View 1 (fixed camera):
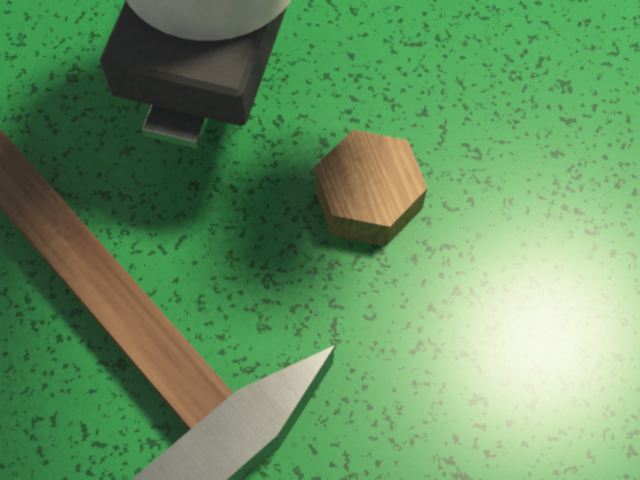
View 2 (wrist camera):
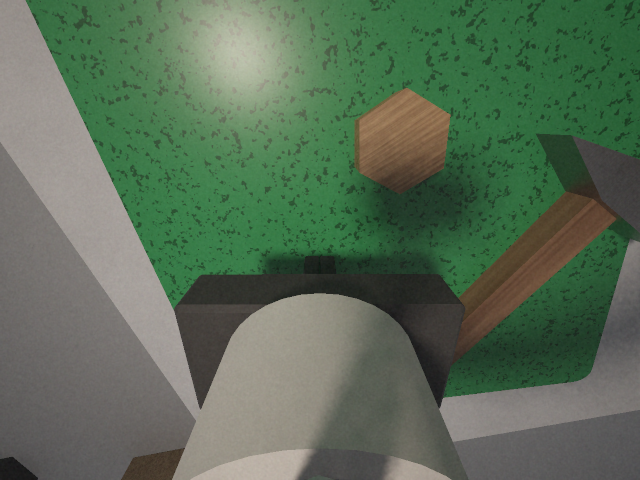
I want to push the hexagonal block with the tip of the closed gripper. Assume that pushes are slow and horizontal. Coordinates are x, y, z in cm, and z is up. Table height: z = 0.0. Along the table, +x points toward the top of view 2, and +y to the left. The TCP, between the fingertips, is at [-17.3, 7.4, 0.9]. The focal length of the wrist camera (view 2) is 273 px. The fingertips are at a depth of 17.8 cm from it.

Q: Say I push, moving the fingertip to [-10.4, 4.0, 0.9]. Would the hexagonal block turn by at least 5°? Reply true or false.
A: false
